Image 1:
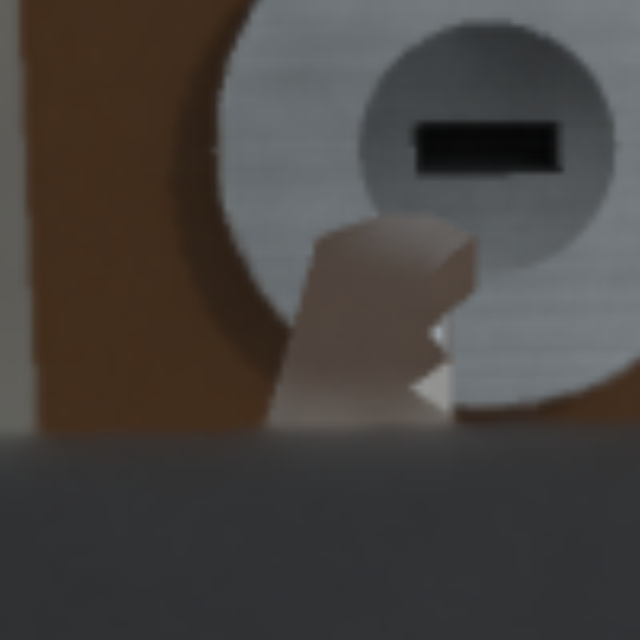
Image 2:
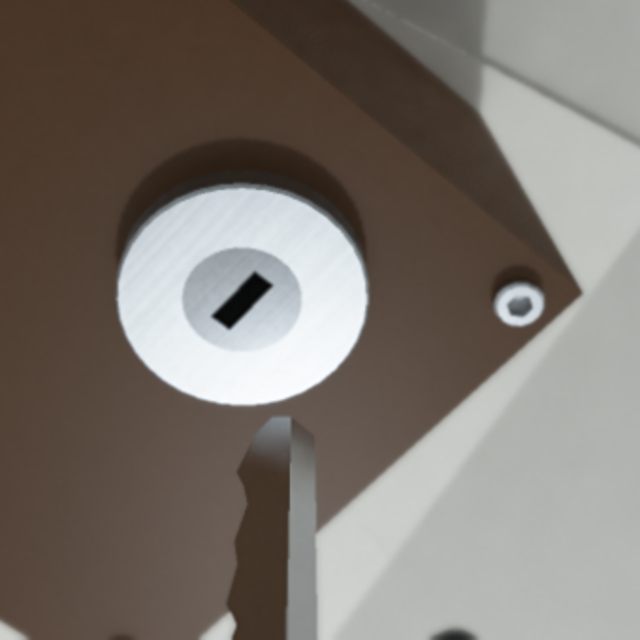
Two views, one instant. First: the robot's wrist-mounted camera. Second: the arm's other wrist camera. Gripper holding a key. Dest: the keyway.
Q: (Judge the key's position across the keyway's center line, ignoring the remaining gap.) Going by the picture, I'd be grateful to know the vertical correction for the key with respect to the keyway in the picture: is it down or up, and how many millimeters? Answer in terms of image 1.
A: Down, 1 mm
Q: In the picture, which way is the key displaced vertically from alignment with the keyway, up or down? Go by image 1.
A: Up
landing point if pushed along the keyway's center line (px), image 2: (272, 281)
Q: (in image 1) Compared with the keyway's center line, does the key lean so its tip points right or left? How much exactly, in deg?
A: 3° right
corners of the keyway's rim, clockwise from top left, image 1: (413, 123), (560, 119), (561, 172), (414, 176)
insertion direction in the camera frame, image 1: [-0.02, -0.16, 0.99]
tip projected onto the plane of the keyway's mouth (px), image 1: (410, 132)
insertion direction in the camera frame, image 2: [0.00, -0.33, 0.94]
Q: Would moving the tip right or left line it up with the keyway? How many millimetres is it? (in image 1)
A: 4 mm right
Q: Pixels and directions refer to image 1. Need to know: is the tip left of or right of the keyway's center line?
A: left
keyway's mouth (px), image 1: (487, 148)
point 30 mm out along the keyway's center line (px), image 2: (234, 501)
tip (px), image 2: (274, 434)
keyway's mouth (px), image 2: (242, 300)
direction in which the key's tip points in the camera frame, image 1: [0.03, -0.26, 0.97]
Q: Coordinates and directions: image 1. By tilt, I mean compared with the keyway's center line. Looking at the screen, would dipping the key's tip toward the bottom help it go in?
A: Yes
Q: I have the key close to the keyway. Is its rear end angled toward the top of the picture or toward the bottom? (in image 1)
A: Bottom
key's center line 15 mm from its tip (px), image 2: (268, 557)
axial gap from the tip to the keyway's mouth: 25 mm
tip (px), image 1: (406, 241)
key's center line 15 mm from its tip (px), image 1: (383, 363)
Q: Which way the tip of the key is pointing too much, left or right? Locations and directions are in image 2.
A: It points too much to the right.
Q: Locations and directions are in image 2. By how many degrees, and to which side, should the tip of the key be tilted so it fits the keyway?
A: 2° to the left
